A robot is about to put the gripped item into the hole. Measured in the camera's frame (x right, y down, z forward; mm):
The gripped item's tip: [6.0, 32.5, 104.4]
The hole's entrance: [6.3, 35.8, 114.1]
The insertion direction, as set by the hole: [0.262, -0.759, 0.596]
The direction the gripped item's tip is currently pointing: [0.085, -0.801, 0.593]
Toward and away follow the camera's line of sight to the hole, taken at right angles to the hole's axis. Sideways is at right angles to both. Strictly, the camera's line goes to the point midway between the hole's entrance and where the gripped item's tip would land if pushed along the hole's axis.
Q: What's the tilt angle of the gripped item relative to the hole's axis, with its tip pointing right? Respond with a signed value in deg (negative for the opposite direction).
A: -10

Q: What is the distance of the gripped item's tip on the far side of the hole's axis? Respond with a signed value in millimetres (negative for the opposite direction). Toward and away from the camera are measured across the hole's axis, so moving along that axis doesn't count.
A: -9.7

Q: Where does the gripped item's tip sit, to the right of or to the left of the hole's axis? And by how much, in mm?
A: right, 0.2 mm

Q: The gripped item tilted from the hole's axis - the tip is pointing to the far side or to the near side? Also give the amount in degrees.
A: near side, 1 degree
